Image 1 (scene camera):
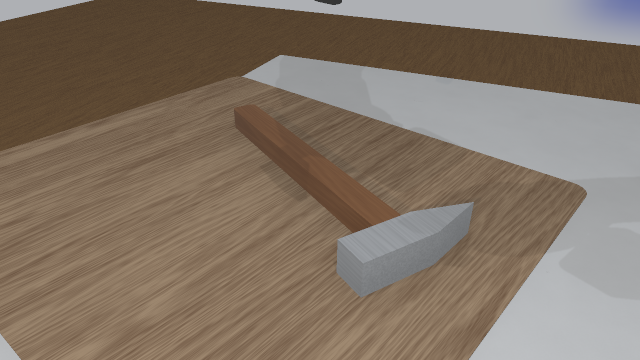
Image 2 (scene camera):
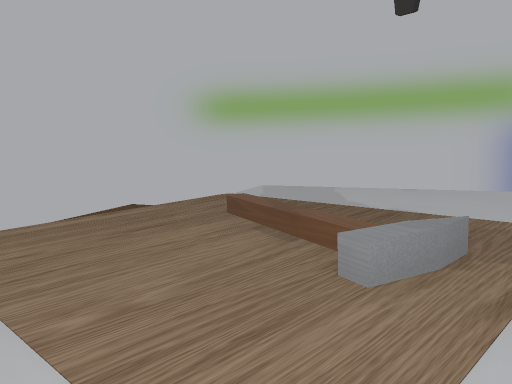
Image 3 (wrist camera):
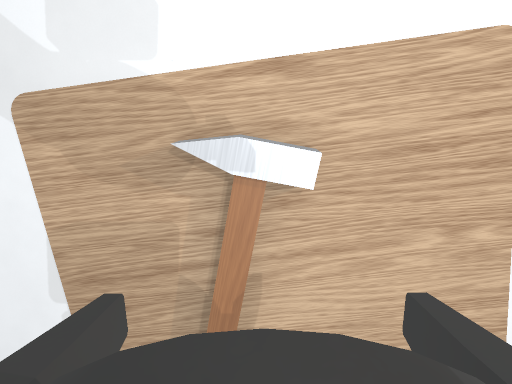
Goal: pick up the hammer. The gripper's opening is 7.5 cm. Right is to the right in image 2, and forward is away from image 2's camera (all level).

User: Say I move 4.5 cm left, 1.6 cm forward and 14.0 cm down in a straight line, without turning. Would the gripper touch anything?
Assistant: Yes.
